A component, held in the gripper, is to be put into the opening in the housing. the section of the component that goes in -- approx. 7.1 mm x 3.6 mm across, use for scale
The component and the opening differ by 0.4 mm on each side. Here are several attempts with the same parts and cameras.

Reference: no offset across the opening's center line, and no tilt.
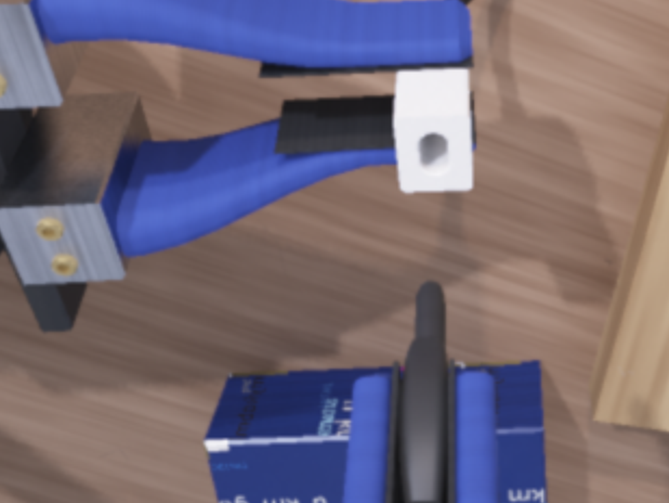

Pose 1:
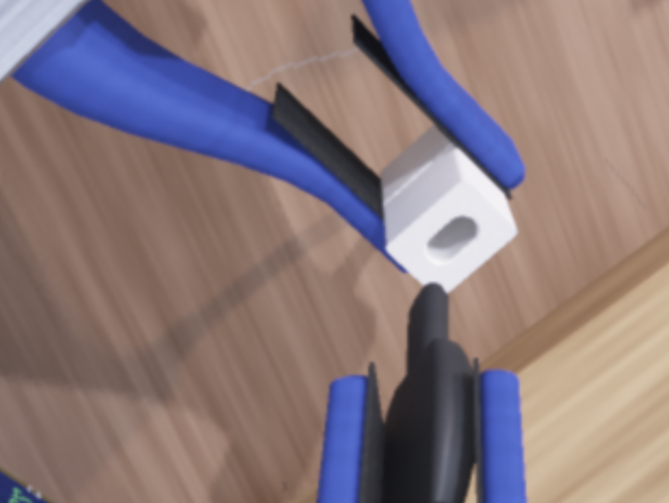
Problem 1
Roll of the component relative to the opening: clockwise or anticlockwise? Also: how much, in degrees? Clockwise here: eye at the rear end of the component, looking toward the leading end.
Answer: 22.3° anticlockwise
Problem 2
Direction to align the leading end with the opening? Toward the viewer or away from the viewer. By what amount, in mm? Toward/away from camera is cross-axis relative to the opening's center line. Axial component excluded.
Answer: 3.4 mm toward
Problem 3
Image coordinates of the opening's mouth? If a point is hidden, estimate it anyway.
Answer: (452, 240)
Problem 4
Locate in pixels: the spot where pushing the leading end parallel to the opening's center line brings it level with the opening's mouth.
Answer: (424, 268)

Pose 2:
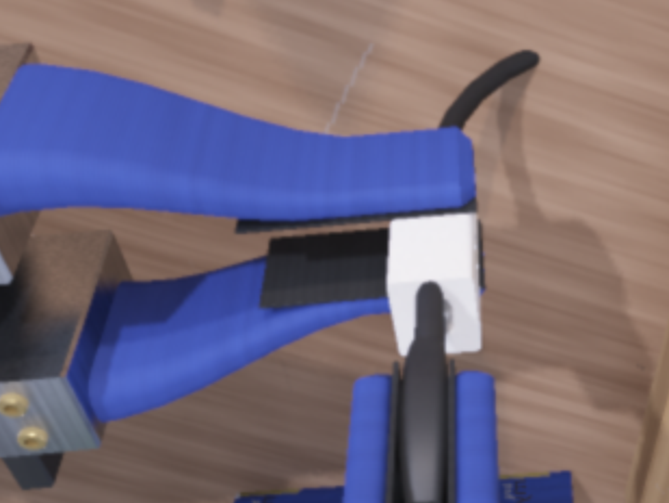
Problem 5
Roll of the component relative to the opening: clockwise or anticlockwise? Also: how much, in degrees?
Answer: 2.8° clockwise
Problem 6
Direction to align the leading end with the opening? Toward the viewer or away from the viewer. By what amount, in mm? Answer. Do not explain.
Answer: 4.7 mm away
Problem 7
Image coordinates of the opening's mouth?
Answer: (435, 317)
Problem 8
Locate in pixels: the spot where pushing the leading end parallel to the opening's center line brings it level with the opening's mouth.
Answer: (430, 293)

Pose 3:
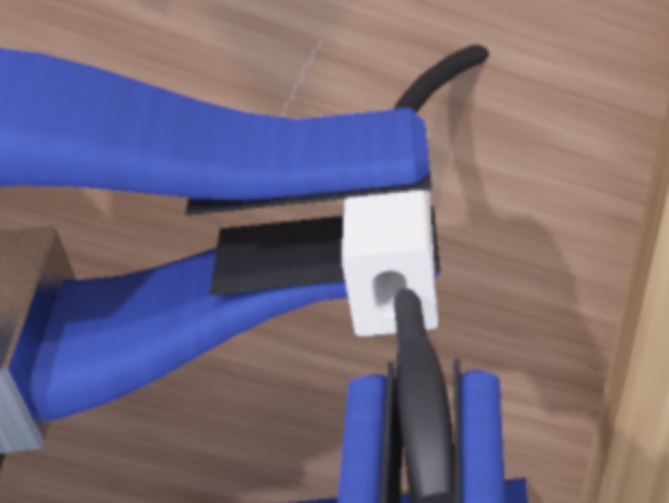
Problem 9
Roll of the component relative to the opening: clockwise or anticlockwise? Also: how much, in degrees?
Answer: 1.3° clockwise
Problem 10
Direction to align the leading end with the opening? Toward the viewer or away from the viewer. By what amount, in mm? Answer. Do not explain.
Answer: 0.5 mm away
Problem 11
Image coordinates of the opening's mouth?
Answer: (391, 293)
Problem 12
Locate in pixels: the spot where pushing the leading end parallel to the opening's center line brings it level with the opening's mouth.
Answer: (406, 290)

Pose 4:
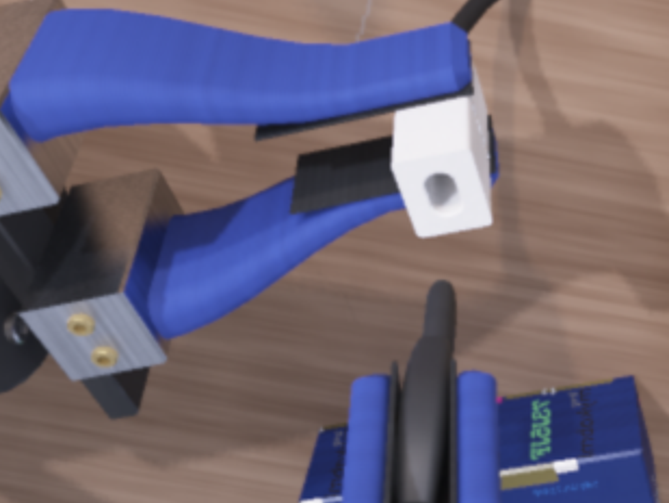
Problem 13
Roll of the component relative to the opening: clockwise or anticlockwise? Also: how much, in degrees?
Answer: 11.4° clockwise
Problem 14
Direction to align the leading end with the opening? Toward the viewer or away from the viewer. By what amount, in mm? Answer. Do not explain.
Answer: 2.2 mm toward
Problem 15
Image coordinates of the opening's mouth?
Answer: (443, 194)
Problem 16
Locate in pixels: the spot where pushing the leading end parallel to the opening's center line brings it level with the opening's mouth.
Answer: (443, 206)

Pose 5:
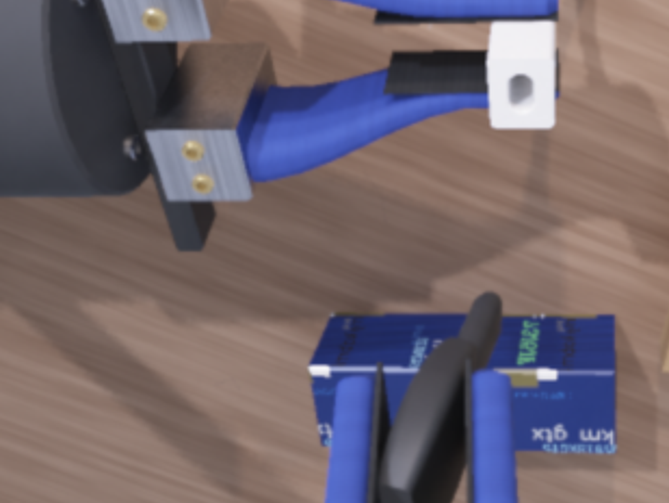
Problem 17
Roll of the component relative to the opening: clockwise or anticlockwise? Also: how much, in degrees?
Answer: 1.7° clockwise
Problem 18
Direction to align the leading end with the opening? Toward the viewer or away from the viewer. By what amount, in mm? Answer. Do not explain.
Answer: 3.8 mm away
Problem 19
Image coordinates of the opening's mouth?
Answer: (521, 93)
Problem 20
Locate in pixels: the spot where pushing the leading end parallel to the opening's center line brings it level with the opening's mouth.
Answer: (512, 74)

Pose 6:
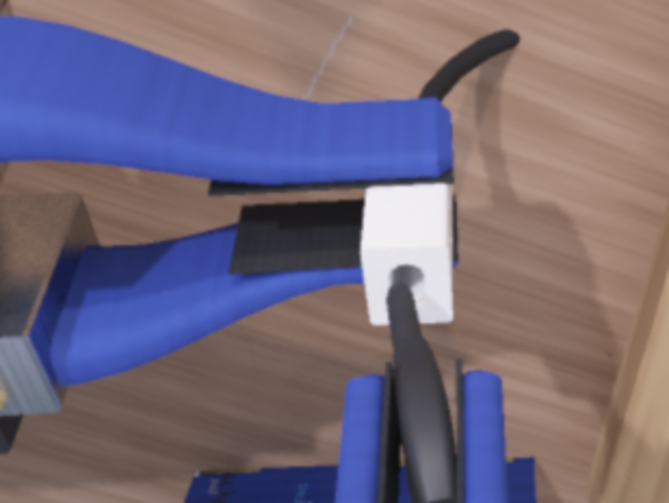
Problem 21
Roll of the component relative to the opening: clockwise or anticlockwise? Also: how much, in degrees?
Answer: 0.0°
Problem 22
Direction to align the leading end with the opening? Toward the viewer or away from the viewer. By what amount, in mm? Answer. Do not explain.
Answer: 0.8 mm away
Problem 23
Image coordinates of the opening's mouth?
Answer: (408, 286)
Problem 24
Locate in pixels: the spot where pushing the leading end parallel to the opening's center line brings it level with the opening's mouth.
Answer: (399, 281)

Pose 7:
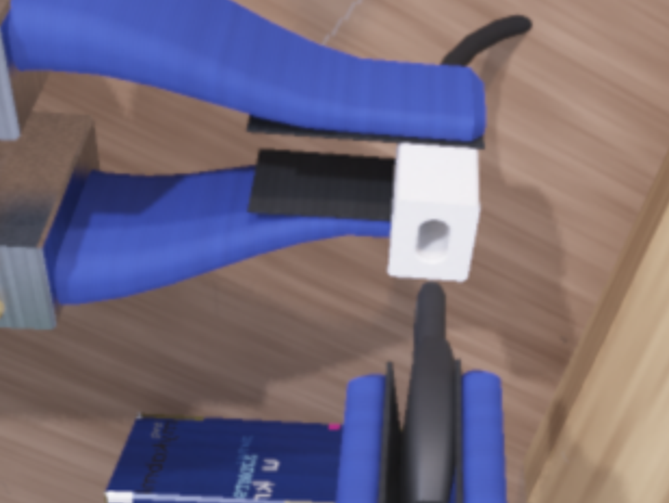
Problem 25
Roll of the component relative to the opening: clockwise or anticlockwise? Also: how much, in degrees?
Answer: 0.0°
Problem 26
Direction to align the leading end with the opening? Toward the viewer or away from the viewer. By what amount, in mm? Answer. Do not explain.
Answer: 0.3 mm away
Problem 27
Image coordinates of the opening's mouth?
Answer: (432, 241)
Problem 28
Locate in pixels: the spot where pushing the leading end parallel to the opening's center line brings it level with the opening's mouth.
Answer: (431, 240)
